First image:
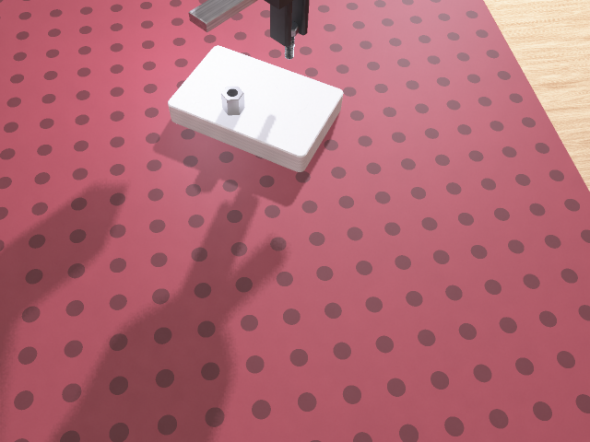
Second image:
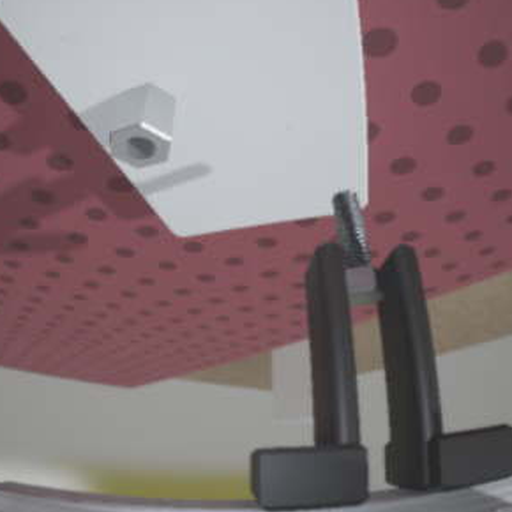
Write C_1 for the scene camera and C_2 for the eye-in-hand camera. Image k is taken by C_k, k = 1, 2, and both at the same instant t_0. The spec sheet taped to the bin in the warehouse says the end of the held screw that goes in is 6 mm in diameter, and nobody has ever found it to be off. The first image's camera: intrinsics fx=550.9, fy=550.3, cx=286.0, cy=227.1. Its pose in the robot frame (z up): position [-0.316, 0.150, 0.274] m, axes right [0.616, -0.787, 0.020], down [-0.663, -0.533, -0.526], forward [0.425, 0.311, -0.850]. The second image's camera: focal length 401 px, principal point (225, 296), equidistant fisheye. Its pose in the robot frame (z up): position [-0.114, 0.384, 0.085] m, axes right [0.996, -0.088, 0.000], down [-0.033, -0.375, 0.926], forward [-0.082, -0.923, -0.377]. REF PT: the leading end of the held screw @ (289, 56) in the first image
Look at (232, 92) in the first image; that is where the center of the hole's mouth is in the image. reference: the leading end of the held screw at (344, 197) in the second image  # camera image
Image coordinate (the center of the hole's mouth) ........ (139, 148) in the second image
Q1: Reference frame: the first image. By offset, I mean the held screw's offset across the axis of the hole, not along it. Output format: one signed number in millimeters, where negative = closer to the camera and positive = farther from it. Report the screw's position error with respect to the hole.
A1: 24.6
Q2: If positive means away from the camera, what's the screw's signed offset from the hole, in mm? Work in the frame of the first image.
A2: +24.6 mm
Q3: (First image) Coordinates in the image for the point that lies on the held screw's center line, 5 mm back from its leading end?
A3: (289, 50)
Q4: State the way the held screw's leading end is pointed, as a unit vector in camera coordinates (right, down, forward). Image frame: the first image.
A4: [-0.03, 0.53, 0.85]
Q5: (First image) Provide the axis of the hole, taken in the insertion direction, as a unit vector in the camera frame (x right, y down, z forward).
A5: [-0.02, 0.53, 0.85]
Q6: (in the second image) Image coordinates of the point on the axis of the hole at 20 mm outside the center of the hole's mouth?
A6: (126, 231)
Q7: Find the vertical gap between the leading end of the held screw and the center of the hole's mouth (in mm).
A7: 6.5 mm
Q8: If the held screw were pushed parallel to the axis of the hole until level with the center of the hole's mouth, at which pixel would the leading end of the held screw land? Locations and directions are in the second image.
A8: (340, 173)
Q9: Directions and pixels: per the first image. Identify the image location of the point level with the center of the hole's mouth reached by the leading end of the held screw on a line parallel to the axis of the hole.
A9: (288, 64)
